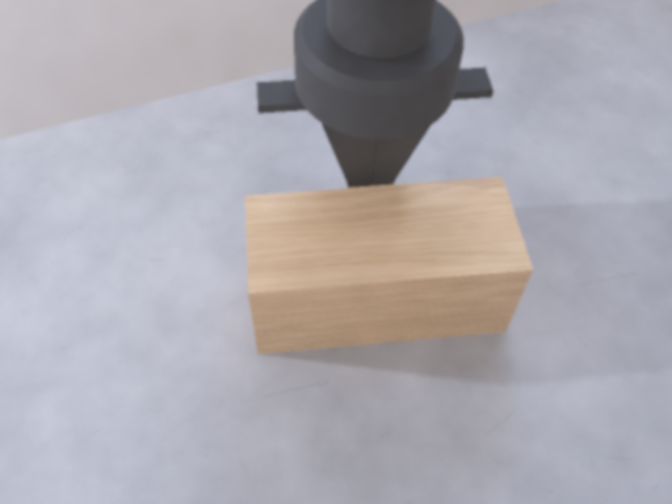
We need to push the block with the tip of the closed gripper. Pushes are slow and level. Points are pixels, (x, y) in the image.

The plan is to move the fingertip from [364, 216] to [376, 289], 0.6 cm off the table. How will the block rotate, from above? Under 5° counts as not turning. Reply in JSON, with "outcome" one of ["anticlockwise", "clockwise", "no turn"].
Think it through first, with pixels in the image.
In the image, it goes mostly down.
The center of mass is at [379, 265]. Projected to the push's height, it's at [376, 291].
The push's line passes through the center of mass.
Pushing down, through the center of mass, slides it with almost no turn.
Answer: {"outcome": "no turn"}
